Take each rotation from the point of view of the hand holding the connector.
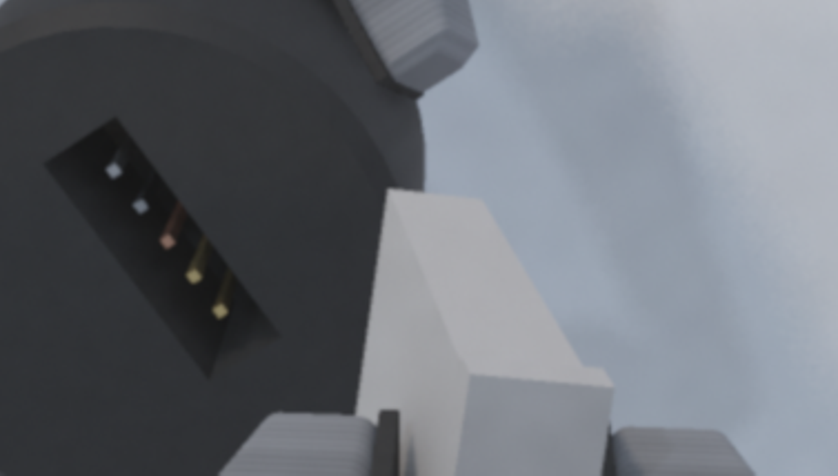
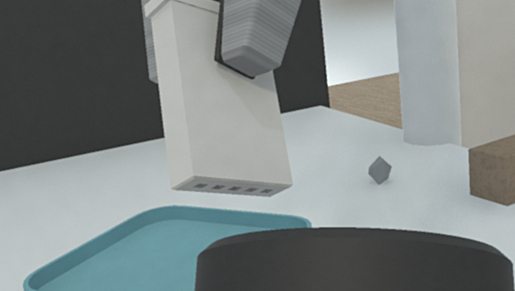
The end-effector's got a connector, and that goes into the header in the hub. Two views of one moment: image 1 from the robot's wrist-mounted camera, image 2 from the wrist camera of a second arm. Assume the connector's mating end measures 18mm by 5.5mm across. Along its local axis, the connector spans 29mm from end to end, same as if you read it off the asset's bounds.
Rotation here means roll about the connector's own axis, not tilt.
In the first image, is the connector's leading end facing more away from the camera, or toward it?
away

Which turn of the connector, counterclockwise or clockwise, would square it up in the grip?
counterclockwise

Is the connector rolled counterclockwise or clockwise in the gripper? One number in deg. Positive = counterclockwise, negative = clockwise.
-8
